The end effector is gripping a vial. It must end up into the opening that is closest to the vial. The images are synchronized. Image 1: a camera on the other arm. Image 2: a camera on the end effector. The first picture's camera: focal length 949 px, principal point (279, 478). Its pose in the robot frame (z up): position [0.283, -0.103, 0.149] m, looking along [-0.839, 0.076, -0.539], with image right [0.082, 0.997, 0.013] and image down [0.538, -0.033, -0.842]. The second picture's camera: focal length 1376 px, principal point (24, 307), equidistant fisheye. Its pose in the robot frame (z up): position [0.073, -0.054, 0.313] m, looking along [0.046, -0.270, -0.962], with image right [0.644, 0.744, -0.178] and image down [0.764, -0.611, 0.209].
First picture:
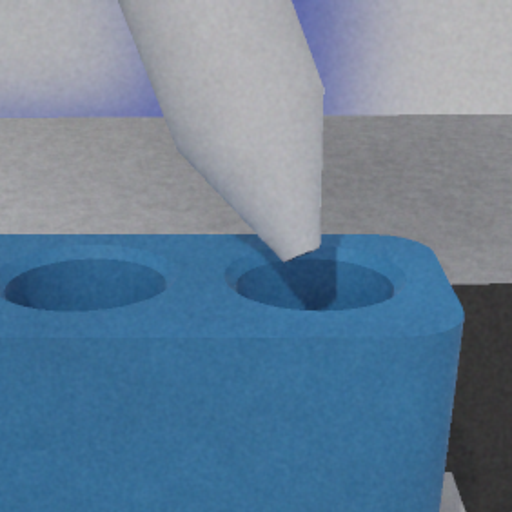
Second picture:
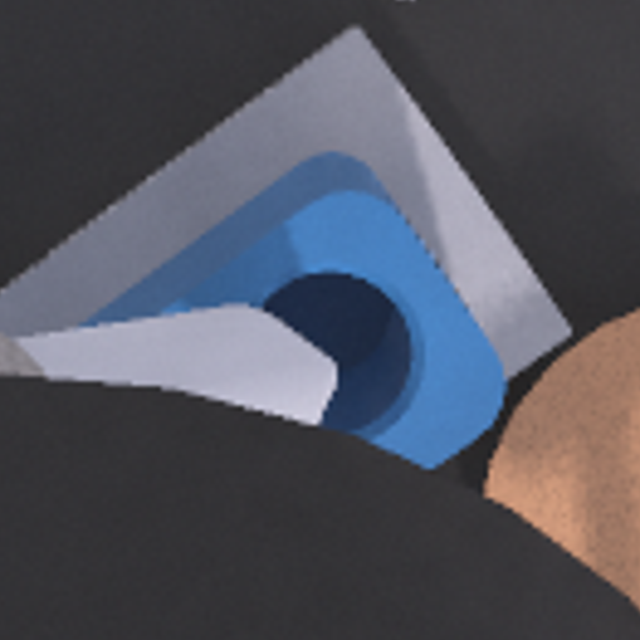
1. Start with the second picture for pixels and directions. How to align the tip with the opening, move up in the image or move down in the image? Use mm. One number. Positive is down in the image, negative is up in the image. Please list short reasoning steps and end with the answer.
Tip at (319, 374), opening at (329, 357)
Gap along the axis ≈ 3.9 mm
Pushed straight in, it lands at (318, 368)
Its miss has a component of 11.4 px down in the image
Scale that way ≈ 5.82 px/mm
Offset = 11.4 / 5.82 = 2.0 mm
Answer: -2.0
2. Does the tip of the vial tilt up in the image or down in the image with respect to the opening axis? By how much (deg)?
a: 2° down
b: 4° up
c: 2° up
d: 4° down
d
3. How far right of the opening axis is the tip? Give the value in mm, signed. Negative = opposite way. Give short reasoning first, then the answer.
Tip at (319, 374), opening at (329, 357)
Gap along the axis ≈ 3.9 mm
Pushed straight in, it lands at (318, 368)
Its miss has a component of 9.8 px left
Scale that way ≈ 5.96 px/mm
Offset = 9.8 / 5.96 = 1.6 mm
Answer: -1.6
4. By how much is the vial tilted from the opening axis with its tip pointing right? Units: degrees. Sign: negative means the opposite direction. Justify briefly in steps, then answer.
Tip at (319, 374)
20 mm back along its center line: (255, 391)
If it were straight, that would be at (323, 408)
The difference has a component of 68.8 px left
At about 6.58 px/mm, that's 68.8 / 6.58 = 10.5 mm
Its back end leans asin(10.5 / 20) = 32° that way, so its tip points right
Answer: 32
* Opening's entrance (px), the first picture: (315, 275)
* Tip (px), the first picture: (301, 255)
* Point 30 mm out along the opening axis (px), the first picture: (321, 96)
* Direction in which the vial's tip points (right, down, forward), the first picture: [0.37, 0.92, 0.15]
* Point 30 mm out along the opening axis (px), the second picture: (336, 407)
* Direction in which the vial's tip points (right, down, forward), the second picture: [0.67, -0.09, 0.74]
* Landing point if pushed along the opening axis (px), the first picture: (301, 276)
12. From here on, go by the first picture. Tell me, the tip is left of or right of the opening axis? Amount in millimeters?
Left, 2.5 mm
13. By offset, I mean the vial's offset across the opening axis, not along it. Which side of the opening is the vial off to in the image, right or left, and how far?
Left, 2.5 mm
